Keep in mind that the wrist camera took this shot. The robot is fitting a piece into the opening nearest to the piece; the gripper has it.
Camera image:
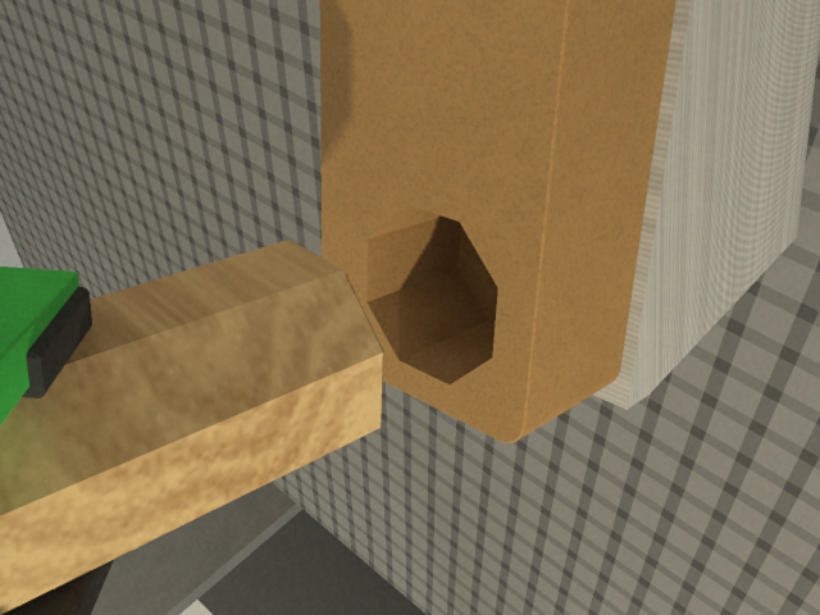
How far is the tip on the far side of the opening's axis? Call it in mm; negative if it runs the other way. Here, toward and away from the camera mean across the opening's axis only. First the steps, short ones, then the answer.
Tip at (321, 343), opening at (427, 295)
Gap along the axis ≈ 33.0 mm
Pushed straight in, it lands at (444, 294)
Its miss has a component of 16.8 px toward the camera
Scale that way ≈ 3.36 px/mm
Offset = 16.8 / 3.36 = 5.0 mm
Answer: -5.0

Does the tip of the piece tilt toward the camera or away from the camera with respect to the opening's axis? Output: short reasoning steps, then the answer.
If it were straight, the piece would be seen about 54° from end-on
It's seen about 60° from end-on
Its tail end leans 60 - 54 = 6° away from the camera, so its tip points toward the camera
Answer: Toward
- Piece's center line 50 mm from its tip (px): (42, 454)
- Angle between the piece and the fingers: 48°
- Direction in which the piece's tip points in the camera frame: [0.75, -0.29, 0.60]
